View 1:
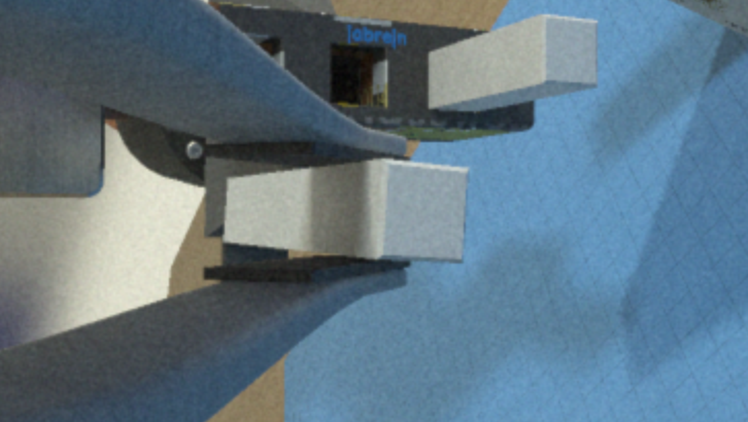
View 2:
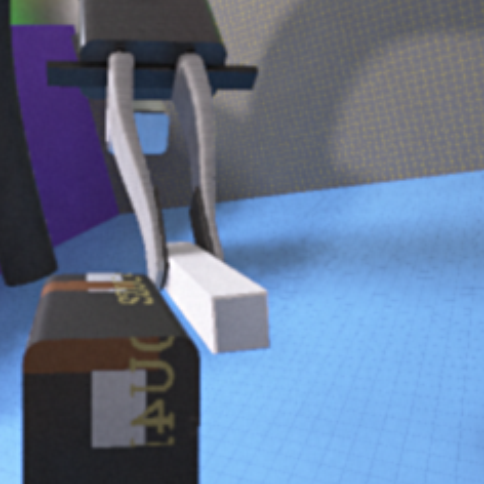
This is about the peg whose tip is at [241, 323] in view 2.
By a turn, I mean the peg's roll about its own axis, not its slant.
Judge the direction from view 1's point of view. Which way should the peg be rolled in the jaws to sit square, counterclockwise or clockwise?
counterclockwise
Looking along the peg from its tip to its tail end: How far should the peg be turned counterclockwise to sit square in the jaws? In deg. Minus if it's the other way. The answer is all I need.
-4.1
